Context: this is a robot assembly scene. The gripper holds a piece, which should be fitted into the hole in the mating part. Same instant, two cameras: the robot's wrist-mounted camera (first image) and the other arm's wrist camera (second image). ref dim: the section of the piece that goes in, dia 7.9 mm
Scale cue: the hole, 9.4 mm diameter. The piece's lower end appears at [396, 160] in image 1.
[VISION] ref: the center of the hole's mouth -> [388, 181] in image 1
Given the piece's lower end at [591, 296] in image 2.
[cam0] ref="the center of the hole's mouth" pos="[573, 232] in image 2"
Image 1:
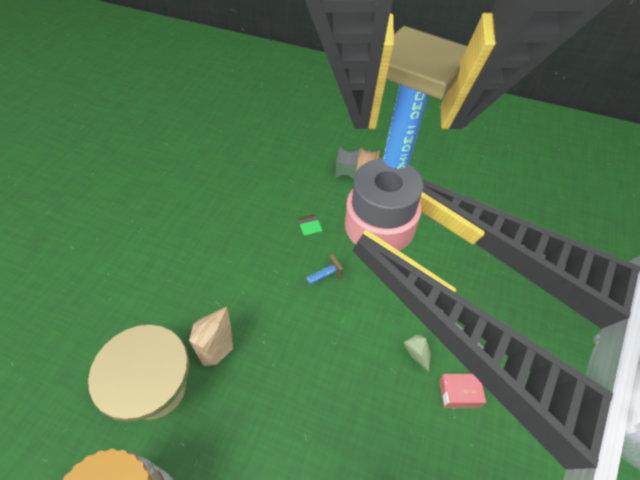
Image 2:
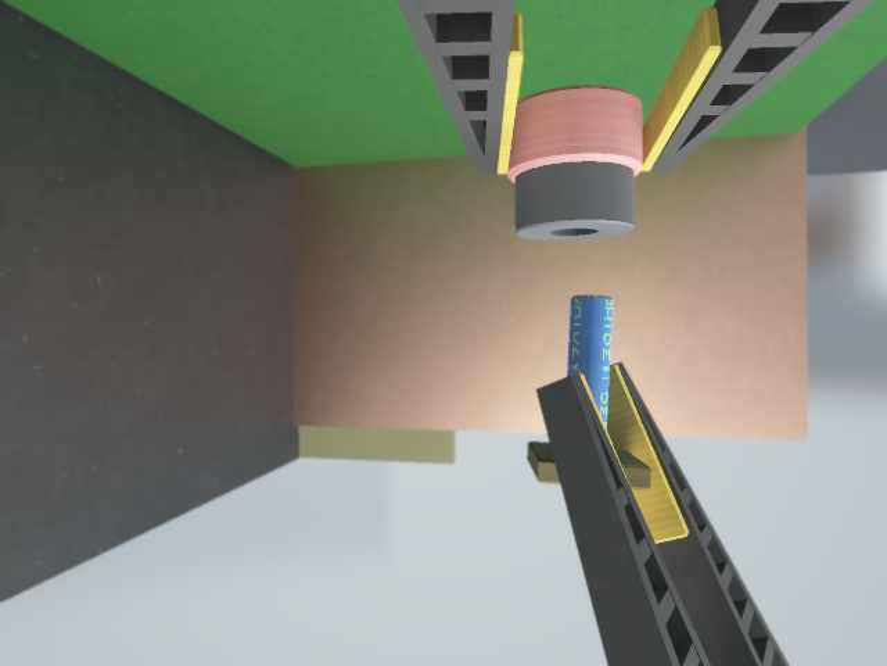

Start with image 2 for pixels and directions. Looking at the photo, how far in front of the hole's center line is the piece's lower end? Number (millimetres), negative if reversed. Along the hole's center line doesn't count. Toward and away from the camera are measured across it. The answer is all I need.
+1.4

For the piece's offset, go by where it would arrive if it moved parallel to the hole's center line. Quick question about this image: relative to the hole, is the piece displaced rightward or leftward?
It's displaced rightward.

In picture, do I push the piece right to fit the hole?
No

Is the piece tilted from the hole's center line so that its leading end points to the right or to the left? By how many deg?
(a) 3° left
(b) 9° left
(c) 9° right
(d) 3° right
d

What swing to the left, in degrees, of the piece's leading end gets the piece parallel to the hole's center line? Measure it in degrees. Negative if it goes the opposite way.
+3

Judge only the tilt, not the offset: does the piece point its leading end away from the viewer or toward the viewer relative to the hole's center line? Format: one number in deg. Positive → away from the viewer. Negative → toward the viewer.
+1

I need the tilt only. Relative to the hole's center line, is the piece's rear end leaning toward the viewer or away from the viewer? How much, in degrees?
toward, 1°
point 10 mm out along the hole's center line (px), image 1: [393, 158]
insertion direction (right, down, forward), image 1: [-0.01, 0.60, 0.80]
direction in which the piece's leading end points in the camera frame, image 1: [-0.05, 0.63, 0.78]
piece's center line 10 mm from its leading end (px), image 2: [589, 348]
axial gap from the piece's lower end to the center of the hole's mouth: 12.6 mm
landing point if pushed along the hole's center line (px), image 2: [591, 230]
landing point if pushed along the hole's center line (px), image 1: [390, 189]
